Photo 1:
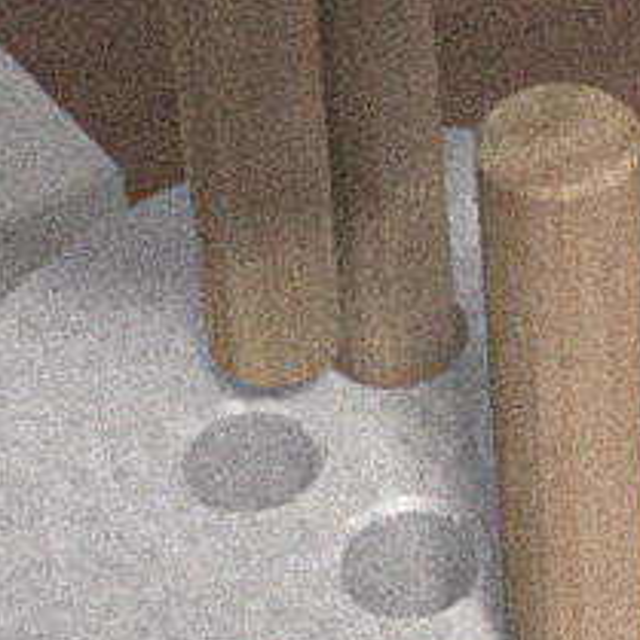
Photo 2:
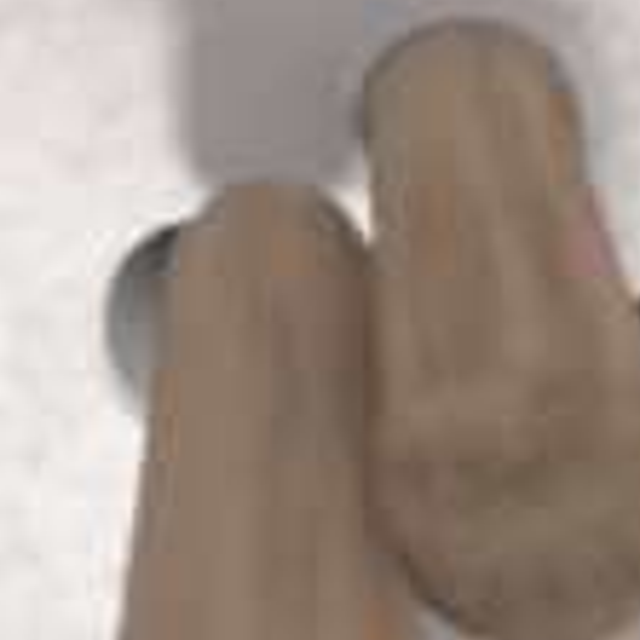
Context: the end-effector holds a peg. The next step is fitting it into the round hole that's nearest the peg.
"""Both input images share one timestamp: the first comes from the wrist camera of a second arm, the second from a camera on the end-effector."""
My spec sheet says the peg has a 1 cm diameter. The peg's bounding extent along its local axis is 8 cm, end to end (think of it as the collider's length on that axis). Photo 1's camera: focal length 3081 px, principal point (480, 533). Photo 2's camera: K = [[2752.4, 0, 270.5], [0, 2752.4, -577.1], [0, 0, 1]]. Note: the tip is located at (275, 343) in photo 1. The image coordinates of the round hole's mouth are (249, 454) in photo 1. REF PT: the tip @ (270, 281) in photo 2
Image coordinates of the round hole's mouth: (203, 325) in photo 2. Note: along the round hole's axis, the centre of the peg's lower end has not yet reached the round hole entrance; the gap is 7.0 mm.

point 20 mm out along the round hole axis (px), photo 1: (219, 264)
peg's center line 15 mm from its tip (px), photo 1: (260, 194)
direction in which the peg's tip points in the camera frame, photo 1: [0.02, 0.65, 0.76]
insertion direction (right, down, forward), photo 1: [0.05, 0.65, 0.76]
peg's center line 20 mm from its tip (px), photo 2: (270, 422)
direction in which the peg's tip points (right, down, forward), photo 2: [0.00, 0.03, 1.00]
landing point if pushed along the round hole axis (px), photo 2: (274, 241)
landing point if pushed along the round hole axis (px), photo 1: (285, 406)
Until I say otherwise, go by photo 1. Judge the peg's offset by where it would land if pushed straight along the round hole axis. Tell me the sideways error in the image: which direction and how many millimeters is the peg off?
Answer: Right, 3.2 mm
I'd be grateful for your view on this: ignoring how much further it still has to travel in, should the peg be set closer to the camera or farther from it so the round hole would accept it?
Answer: closer
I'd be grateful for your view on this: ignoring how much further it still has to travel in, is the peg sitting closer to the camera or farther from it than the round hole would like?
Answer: farther
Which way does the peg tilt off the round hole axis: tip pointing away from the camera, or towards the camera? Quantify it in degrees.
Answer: 0 deg
